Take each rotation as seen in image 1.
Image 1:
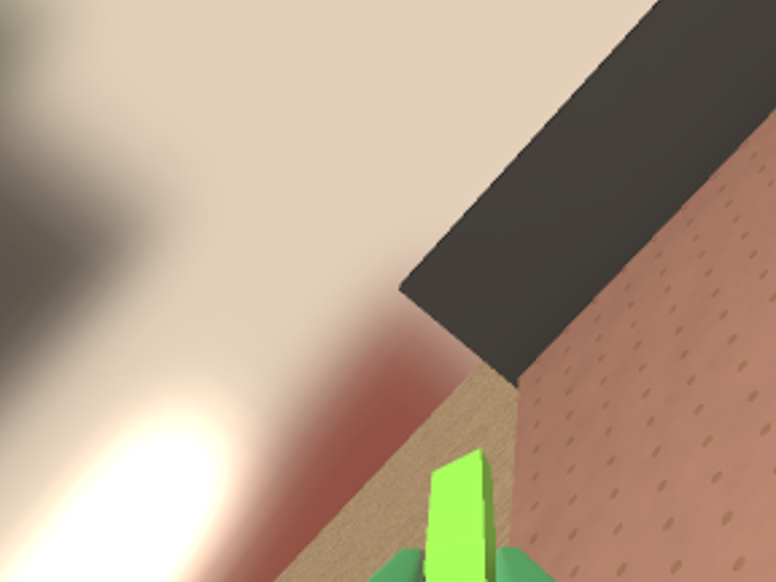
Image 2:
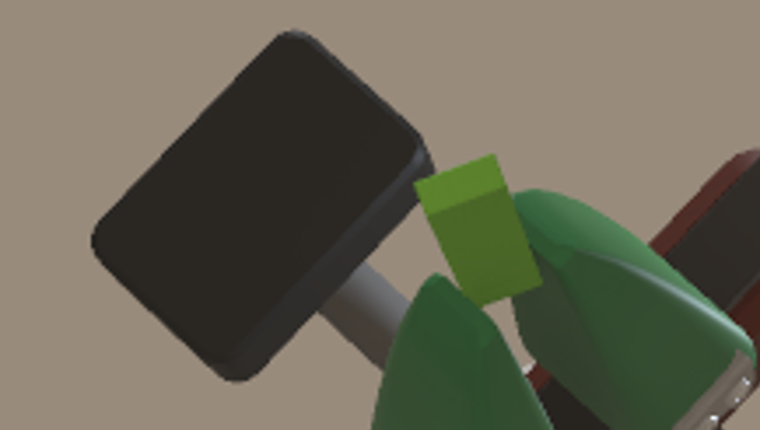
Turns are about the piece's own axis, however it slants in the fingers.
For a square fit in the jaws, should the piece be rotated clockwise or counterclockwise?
Clockwise

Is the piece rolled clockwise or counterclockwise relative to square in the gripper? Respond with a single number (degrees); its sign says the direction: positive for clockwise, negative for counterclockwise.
-26.5
